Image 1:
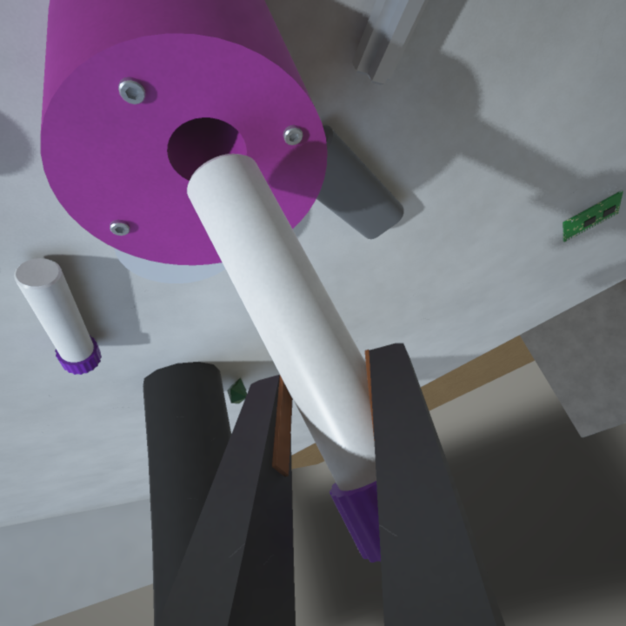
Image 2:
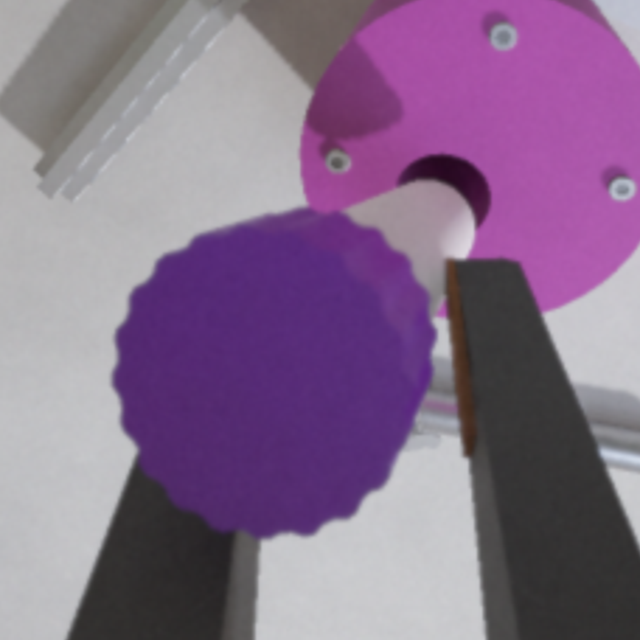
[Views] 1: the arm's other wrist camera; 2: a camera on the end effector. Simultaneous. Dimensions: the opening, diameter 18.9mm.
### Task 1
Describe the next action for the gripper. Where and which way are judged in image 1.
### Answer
Swing the gripped tube's rear end 13° left and 17° closer to the camera, pivoting on its leading end. Shift the gripped tube 2 mm left and 2 mm farther from the camera. Then guide it straight in.
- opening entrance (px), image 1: [208, 153]
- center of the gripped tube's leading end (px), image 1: [221, 177]
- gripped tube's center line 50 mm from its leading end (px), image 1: [324, 371]
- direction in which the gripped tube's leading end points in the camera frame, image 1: [-0.47, -0.87, 0.13]
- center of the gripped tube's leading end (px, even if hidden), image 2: [426, 227]
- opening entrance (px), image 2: [441, 198]
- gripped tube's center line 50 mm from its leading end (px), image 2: [367, 281]
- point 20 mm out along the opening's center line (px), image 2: [436, 250]
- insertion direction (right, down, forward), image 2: [0.15, -0.41, 0.90]
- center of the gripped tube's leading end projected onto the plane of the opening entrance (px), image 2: [430, 201]
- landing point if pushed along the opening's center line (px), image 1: [213, 147]
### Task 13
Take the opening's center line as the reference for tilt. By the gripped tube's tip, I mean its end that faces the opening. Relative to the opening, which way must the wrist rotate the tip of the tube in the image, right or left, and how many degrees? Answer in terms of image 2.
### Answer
Left, 6 degrees
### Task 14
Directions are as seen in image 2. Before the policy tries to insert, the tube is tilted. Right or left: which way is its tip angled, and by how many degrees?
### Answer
Right, 6 degrees
